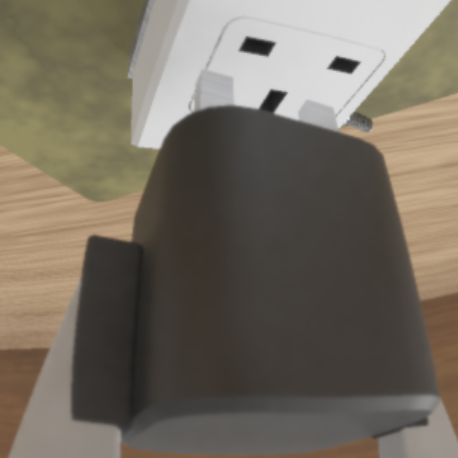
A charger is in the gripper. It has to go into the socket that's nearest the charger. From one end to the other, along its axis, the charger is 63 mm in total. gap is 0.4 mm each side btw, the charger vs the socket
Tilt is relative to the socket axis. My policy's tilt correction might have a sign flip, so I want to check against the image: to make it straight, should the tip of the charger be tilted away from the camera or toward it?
The tip should be tilted toward the camera.

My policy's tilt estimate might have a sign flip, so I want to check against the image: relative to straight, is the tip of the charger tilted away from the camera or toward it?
The tip is tilted away from the camera.

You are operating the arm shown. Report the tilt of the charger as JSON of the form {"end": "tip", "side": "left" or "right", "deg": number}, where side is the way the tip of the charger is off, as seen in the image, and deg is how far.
{"end": "tip", "side": "right", "deg": 3}

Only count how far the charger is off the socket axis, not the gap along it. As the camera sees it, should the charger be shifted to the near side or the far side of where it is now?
the far side

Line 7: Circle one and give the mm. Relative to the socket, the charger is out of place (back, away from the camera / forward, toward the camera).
Forward, toward the camera, 5.4 mm

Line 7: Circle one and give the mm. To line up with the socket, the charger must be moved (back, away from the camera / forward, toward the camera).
Back, away from the camera, 5.4 mm

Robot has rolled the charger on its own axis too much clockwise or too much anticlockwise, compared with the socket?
clockwise

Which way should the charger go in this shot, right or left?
It should go right.

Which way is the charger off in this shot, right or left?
It's off to the left.

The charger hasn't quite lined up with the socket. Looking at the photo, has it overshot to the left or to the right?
It has overshot to the left.
